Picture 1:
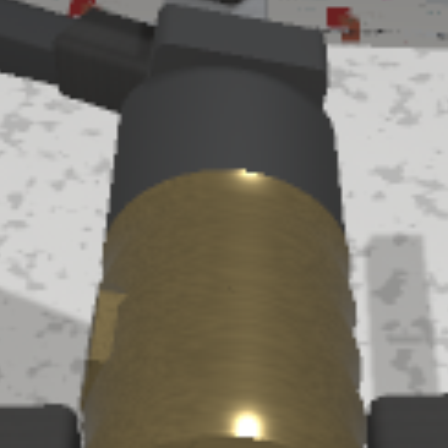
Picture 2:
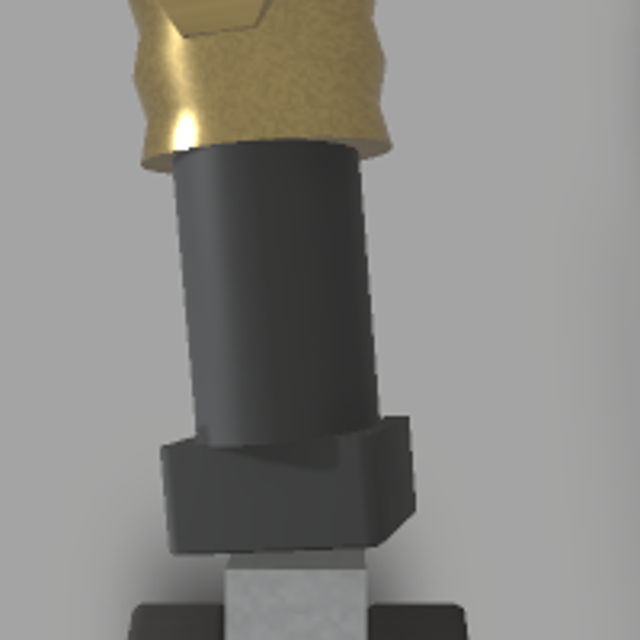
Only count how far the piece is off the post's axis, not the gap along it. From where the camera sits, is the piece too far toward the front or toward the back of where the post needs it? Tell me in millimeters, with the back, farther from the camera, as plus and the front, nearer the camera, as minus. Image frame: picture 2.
+1.6 mm
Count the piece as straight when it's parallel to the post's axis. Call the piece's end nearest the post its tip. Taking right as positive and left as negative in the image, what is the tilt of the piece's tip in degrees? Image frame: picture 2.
5°
